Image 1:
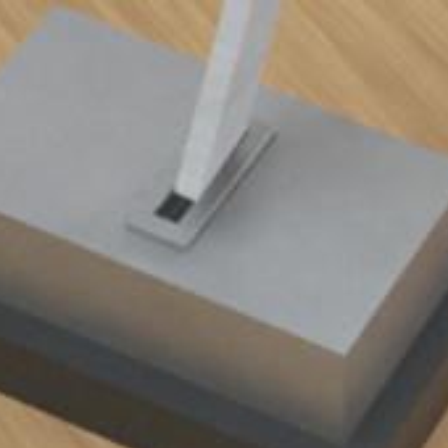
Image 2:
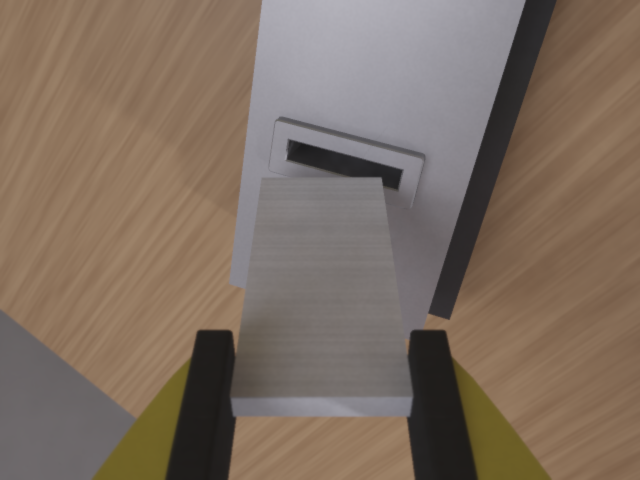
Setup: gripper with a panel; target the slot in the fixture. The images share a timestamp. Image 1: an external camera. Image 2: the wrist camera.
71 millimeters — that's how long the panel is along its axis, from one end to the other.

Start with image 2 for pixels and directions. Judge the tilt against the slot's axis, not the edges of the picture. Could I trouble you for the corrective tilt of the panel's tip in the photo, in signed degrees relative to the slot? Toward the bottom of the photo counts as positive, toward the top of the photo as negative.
+10°
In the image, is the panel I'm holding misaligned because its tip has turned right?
No
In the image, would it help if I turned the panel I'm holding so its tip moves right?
Yes
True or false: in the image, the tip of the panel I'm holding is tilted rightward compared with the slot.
False
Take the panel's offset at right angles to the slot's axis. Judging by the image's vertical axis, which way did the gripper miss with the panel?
Down
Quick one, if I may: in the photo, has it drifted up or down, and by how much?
Down, 3.4 mm
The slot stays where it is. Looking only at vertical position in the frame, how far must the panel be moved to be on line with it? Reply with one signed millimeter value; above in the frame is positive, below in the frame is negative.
+3.4 mm
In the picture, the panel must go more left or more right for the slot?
More right
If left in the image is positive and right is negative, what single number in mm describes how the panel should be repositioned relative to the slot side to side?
-3.8 mm
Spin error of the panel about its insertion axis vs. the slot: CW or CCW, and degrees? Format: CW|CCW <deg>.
CCW 9
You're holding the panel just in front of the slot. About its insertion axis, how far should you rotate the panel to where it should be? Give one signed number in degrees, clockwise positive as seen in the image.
+9°
